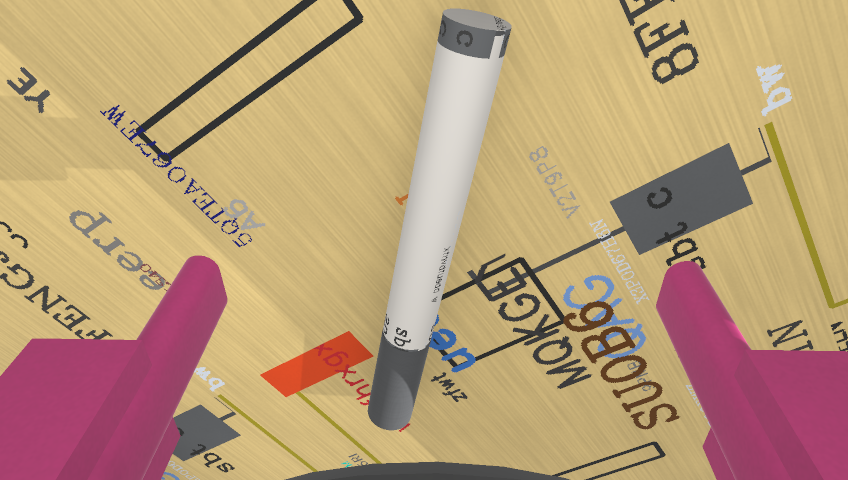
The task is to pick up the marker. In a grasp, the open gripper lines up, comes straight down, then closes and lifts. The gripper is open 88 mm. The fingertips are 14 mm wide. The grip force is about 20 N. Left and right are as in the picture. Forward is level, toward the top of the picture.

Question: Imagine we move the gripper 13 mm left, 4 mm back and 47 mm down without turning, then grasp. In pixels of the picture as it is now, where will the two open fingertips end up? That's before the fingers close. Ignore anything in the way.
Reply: (235, 185) and (552, 187)

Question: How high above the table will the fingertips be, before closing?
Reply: 5 mm

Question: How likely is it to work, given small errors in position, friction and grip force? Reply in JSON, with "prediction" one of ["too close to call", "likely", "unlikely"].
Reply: {"prediction": "likely"}

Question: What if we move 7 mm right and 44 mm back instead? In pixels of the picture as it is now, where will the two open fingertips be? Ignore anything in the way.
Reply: (290, 418) and (646, 425)

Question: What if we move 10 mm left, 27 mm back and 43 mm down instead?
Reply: (255, 259) and (553, 263)

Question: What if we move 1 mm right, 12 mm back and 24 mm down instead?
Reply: (270, 256) and (621, 261)

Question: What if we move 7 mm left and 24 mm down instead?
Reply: (228, 215) and (595, 219)

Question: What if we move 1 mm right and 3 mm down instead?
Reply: (235, 270) and (659, 276)
